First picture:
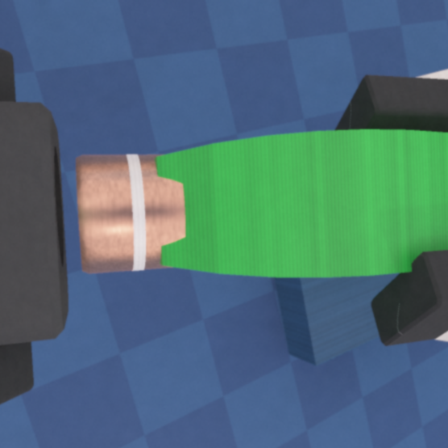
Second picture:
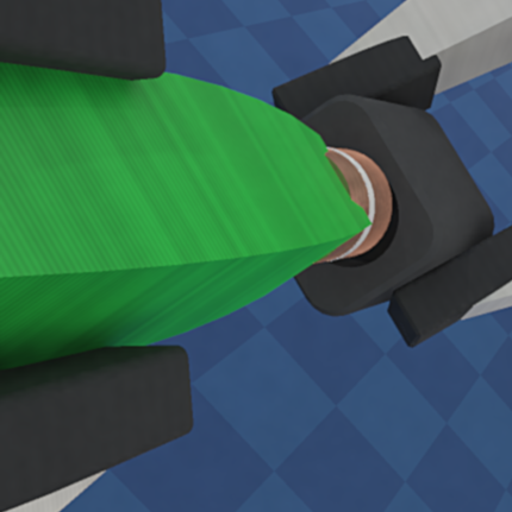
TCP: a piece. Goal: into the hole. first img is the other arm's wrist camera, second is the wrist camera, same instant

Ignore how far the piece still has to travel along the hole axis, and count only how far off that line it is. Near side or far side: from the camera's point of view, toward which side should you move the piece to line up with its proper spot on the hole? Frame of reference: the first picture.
Far side
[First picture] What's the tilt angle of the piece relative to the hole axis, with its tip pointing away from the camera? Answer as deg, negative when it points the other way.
0.0
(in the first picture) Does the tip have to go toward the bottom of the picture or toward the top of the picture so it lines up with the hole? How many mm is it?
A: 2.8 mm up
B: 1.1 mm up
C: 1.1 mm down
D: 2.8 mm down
B
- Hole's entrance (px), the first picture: (59, 207)
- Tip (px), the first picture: (79, 214)
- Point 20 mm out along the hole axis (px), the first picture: (209, 201)
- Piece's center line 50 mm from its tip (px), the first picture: (407, 201)
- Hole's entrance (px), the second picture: (348, 214)
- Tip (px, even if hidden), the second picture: (343, 203)
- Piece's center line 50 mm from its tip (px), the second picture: (56, 218)
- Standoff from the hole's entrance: 2.4 mm
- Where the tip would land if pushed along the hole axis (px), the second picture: (351, 202)
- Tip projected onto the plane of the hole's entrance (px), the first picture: (59, 215)
